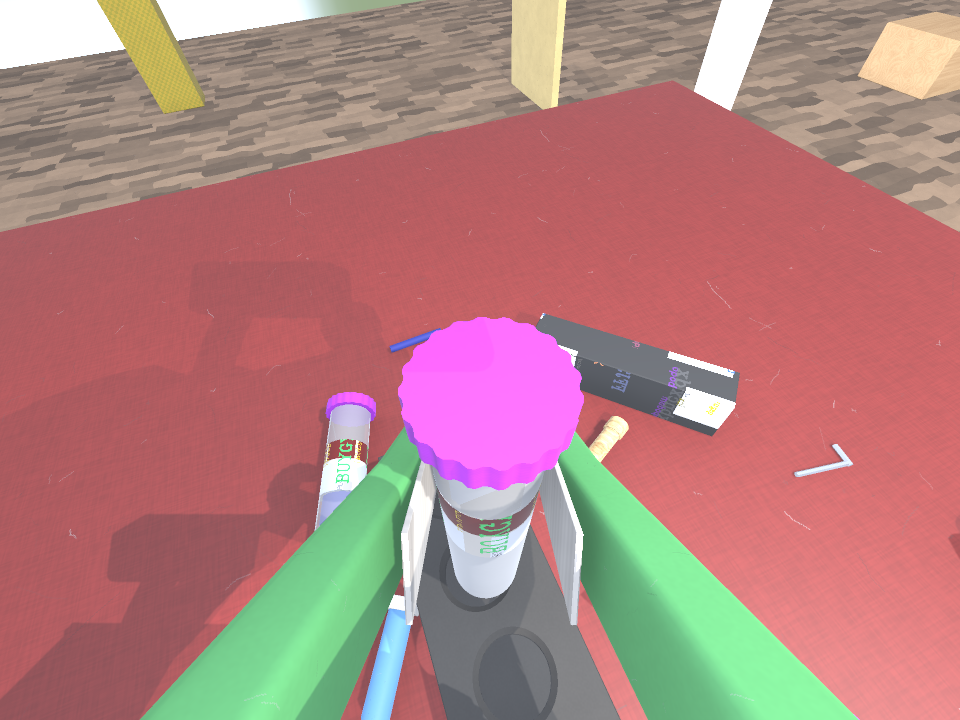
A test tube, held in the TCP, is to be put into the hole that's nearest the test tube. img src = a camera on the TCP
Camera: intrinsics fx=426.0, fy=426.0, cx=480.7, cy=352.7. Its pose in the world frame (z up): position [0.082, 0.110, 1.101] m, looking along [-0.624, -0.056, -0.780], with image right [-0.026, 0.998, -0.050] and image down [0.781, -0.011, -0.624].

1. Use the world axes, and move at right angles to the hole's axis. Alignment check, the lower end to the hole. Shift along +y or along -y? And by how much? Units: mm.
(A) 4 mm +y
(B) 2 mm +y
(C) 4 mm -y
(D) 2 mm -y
C
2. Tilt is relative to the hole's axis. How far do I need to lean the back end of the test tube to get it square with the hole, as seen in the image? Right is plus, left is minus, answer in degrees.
-3°
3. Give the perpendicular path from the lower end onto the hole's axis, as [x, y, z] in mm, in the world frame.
[0.5, -3.9, 0.0]
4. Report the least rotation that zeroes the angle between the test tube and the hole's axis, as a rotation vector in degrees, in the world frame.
[3, 0, 0]
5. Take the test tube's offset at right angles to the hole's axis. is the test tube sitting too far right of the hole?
yes
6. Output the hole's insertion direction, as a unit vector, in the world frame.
[0.00, 0.00, -1.00]
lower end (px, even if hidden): (485, 562)
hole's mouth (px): (476, 569)
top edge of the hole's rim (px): (476, 535)
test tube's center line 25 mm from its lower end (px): (485, 544)
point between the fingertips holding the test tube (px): (487, 456)
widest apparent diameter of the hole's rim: 70 px
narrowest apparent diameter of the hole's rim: 64 px
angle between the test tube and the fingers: 53°
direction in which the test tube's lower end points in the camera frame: [0.00, 0.63, 0.78]
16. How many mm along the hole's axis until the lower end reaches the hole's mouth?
Unclear from nearly end-on: roughly 0 to 19 mm. A look from the side would help.
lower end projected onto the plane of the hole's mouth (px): (486, 567)
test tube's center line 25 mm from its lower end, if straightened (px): (482, 545)
